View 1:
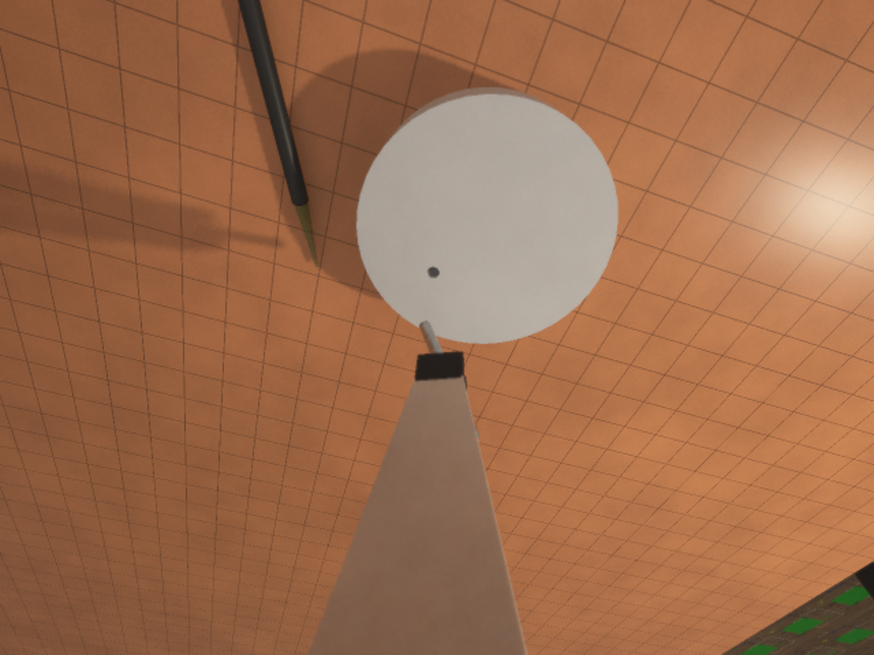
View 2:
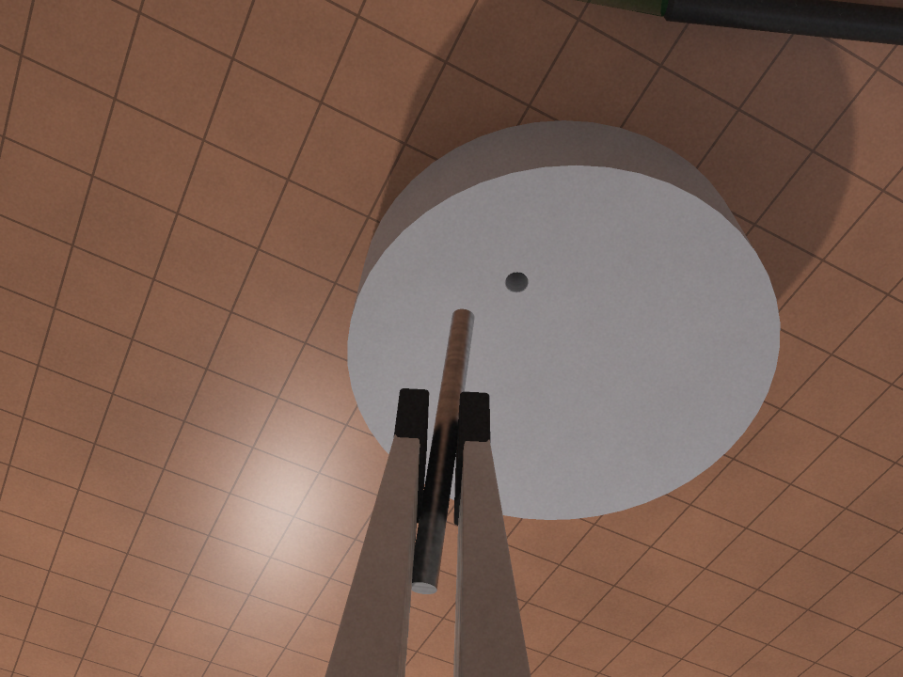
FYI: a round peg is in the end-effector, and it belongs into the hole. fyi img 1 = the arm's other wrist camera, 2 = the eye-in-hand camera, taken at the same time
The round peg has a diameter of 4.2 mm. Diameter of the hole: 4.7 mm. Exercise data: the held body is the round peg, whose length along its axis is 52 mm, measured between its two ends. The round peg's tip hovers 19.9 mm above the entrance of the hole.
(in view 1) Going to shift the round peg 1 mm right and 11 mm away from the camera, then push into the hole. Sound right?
Not yet. That move goes the wrong way. Swing the round peg's rear end 18.0° left, pivoting on its tip. Move the round peg 1 mm right and 11 mm toward the camera. Then guide it straight in.
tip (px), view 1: (424,325)
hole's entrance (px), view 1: (433,272)
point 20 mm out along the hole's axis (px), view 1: (430,298)
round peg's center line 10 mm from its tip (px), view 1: (431,342)
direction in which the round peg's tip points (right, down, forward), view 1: [-0.28, -0.56, 0.78]
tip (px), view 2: (463,316)
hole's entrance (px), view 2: (516,282)
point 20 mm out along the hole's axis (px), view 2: (521,335)
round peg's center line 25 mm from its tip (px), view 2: (446,430)
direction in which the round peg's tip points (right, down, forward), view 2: [0.12, -0.76, 0.64]
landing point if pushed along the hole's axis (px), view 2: (464,265)
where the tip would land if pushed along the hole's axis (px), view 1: (428,298)
